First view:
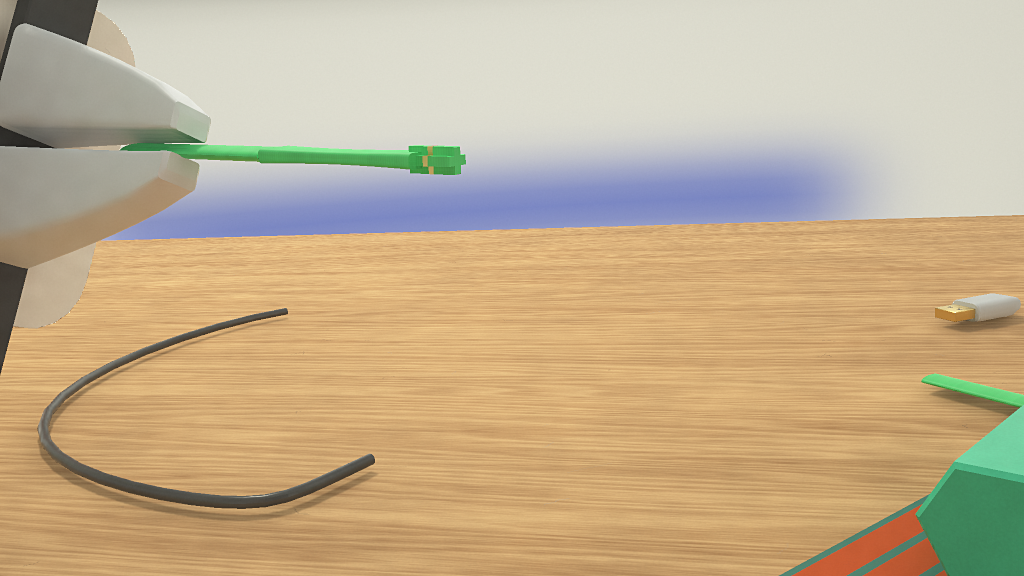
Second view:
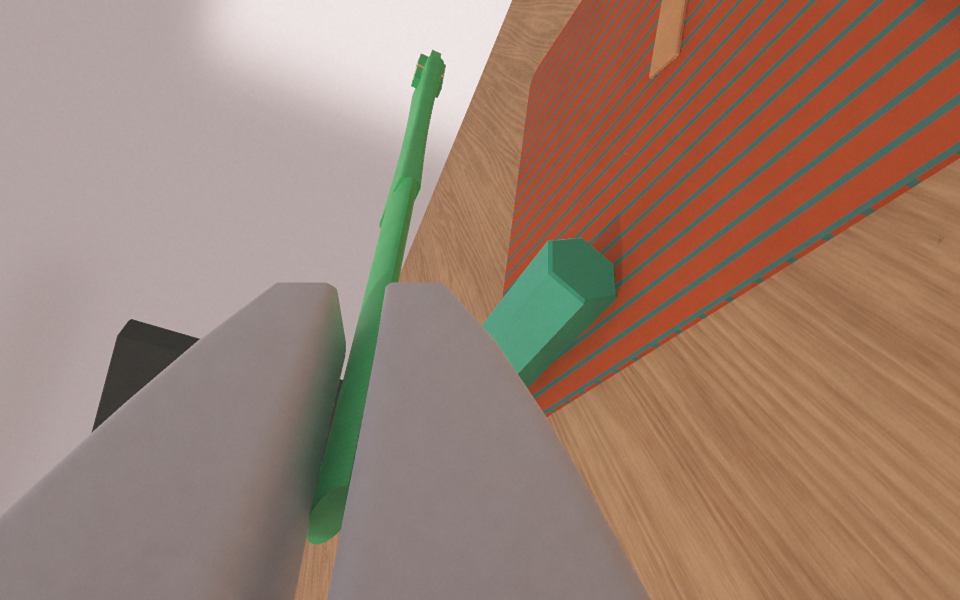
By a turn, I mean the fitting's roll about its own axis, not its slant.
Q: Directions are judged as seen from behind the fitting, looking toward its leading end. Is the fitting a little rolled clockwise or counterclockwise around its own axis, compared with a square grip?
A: clockwise
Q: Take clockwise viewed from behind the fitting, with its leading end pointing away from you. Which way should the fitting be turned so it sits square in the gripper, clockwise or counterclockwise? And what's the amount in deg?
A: 25° counterclockwise
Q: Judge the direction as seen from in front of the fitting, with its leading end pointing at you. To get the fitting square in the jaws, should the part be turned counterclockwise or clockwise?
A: clockwise
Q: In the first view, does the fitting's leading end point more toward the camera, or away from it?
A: toward
